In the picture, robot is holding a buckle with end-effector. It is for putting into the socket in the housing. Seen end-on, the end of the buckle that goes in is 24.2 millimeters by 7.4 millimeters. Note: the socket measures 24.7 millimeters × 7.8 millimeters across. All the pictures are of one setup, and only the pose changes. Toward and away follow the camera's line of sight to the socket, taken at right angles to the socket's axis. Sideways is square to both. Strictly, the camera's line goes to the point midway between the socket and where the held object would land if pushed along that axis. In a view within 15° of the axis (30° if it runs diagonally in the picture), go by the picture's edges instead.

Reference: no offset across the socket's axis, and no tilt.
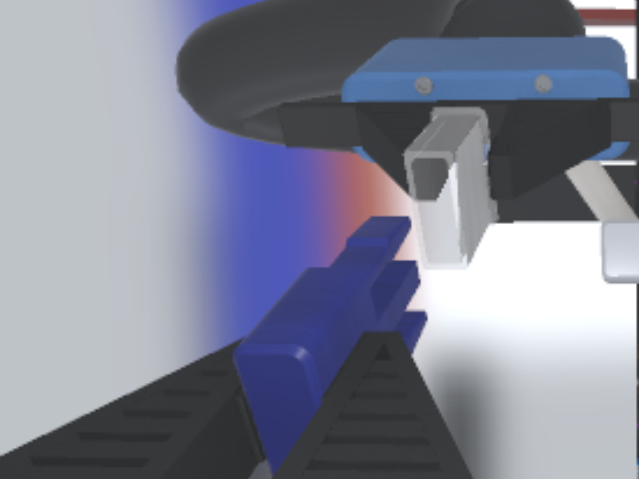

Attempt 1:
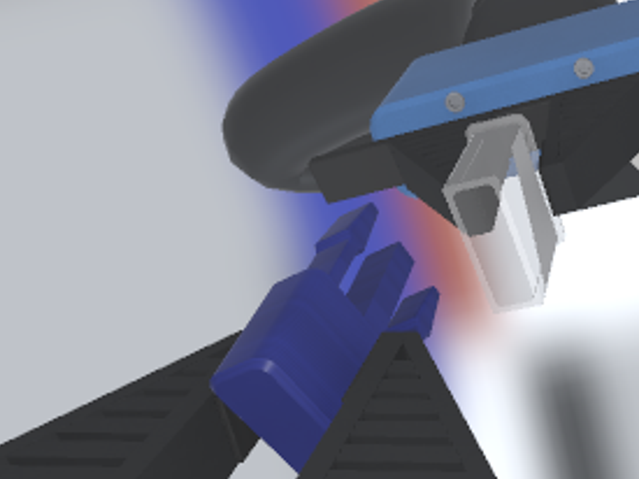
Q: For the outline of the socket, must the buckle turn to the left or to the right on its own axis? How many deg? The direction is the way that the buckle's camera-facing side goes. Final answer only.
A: Right, 11°
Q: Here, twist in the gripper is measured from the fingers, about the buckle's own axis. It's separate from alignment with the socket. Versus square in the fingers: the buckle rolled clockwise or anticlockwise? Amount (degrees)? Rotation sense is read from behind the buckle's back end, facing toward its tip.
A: Anticlockwise, 25°
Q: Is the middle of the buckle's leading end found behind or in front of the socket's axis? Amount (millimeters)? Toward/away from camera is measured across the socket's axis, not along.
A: Behind, 10.5 mm
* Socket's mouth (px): (495, 248)
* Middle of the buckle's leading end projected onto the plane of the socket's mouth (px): (393, 253)
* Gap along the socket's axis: 1.4 mm

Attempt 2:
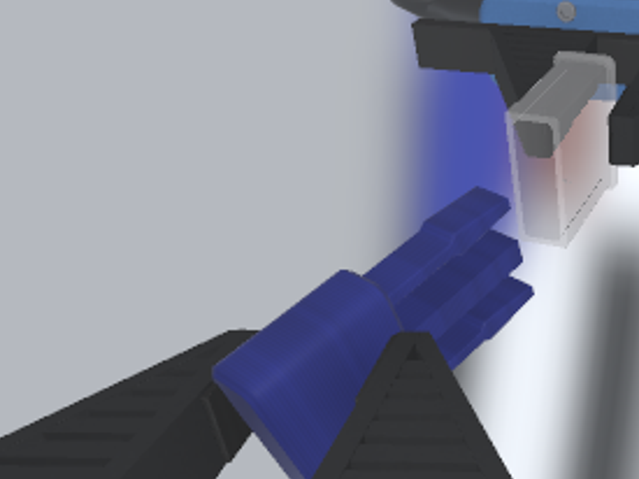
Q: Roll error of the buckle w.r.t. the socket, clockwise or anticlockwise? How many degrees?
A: Anticlockwise, 1°
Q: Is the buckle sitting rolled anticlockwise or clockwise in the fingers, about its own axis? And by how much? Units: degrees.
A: Anticlockwise, 6°
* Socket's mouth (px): (537, 183)
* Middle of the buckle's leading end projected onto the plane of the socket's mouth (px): (548, 190)
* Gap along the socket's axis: 19.5 mm
